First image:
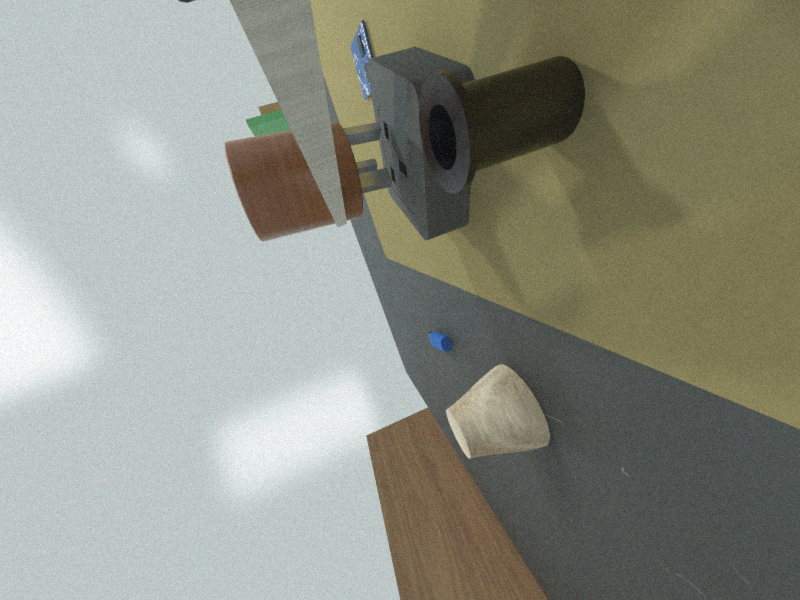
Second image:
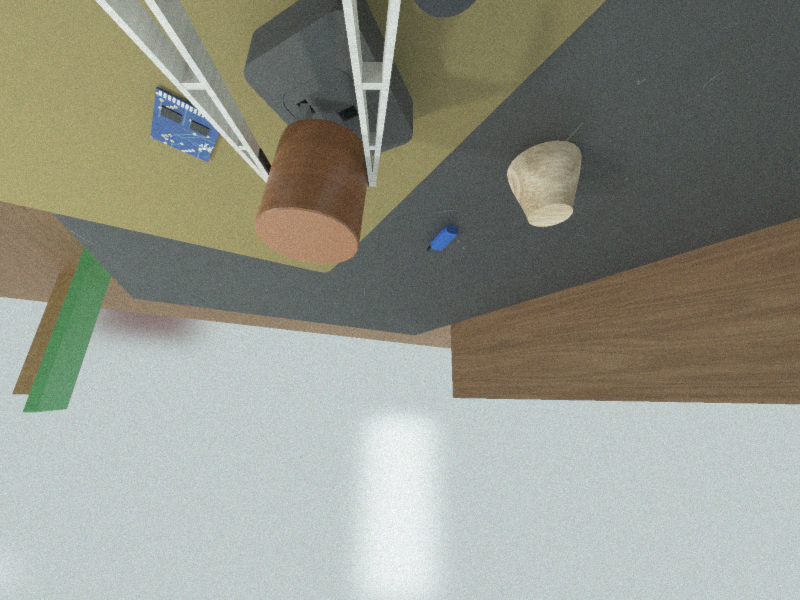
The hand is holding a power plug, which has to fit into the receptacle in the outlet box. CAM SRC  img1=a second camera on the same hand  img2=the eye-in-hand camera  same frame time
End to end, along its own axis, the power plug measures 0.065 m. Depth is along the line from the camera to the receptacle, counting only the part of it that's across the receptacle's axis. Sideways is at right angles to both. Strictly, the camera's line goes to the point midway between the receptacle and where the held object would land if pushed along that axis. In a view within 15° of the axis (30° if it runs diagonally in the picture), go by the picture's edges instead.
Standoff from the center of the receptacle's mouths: 6 mm
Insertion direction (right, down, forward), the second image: [0.02, -0.95, 0.31]
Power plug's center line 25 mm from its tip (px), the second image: [323, 168]
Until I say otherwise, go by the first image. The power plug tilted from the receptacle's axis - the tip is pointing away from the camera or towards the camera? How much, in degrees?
2° away
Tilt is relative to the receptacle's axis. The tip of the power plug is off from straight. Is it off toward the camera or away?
away
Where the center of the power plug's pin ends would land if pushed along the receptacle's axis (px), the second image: [332, 122]
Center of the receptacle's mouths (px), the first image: [396, 162]
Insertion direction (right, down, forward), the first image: [0.92, -0.36, 0.15]
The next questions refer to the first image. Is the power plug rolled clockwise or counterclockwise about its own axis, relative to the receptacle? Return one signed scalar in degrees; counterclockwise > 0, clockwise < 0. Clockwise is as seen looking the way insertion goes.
-26
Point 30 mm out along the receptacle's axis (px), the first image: [337, 181]
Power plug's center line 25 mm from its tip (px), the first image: [334, 175]
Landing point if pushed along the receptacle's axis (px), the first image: [394, 161]
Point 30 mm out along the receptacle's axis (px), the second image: [330, 168]
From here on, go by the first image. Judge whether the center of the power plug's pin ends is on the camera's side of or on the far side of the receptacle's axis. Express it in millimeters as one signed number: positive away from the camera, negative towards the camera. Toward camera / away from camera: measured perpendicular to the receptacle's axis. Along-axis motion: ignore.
3
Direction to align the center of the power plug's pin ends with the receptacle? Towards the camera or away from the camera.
Towards
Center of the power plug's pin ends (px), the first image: [384, 164]
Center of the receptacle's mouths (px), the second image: [336, 119]
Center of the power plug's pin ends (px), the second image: [331, 131]
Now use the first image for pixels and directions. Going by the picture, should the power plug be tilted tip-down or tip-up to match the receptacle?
tip-up
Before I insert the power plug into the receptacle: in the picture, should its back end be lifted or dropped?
Dropped
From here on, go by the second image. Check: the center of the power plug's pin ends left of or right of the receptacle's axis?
Left
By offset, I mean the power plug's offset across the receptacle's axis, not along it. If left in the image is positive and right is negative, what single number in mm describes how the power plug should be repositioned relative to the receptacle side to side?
-2 mm
